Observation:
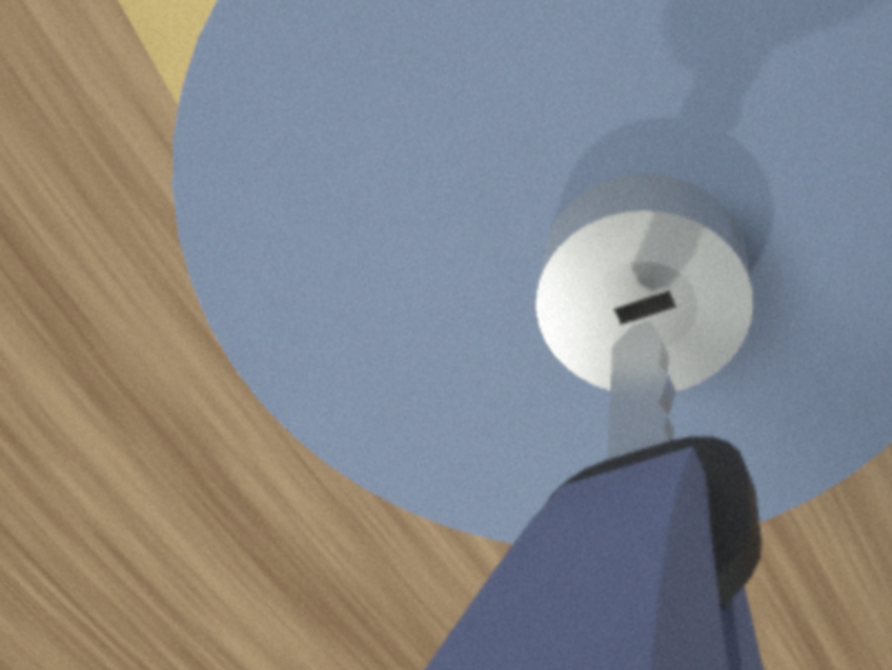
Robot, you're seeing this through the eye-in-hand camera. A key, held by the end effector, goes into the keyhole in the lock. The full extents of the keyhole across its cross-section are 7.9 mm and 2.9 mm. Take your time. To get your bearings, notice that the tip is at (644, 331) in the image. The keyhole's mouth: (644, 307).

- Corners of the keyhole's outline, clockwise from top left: (612, 308), (669, 289), (677, 307), (620, 325)
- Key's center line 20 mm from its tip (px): (644, 427)
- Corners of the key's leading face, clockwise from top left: (632, 325), (649, 320), (657, 336), (640, 342)
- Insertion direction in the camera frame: [0.01, -0.59, 0.81]
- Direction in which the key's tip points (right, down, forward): [0.01, -0.59, 0.81]
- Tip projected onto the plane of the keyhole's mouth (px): (644, 307)
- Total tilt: 0°
